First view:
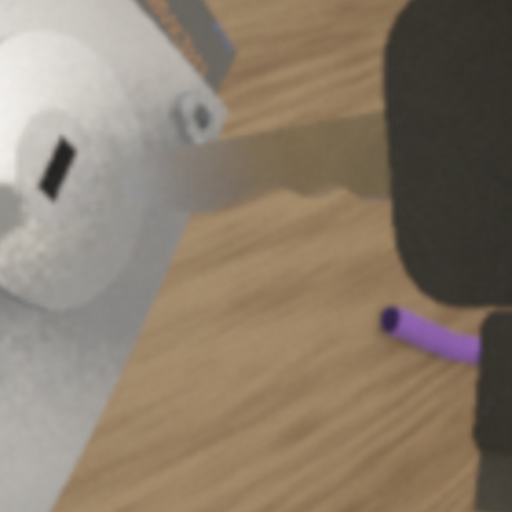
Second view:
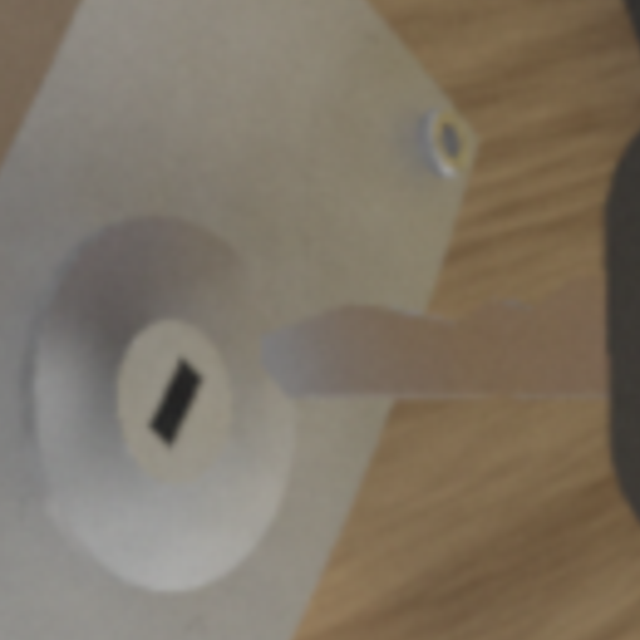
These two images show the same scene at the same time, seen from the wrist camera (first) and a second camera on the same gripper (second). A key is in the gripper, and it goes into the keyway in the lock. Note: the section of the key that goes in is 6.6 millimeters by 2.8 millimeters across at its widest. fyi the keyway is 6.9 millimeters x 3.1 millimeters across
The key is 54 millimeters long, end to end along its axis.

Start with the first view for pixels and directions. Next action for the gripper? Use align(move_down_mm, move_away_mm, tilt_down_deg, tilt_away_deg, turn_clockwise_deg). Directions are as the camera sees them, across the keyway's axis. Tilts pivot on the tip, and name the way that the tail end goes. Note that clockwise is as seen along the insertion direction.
align(-3.1, 0.2, 2, -1, 34)
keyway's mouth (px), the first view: [57, 168]
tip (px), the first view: [133, 192]
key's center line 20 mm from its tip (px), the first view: [288, 171]
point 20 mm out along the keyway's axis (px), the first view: [190, 152]
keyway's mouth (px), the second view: [176, 402]
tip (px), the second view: [273, 351]
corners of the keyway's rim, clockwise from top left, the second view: [181, 353], [204, 377], [170, 451], [146, 427]
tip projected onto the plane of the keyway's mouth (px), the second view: [174, 362]
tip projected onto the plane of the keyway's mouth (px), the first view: [58, 198]
